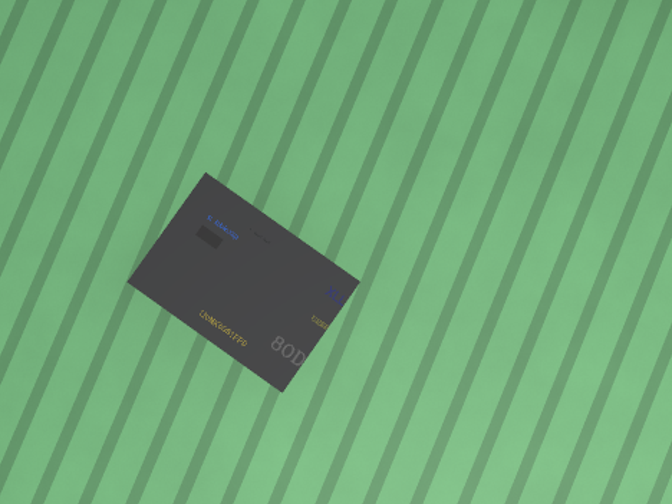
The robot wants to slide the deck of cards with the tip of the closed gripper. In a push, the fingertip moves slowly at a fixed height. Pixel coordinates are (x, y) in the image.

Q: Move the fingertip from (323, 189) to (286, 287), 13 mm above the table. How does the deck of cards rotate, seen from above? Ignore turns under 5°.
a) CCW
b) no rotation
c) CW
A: c
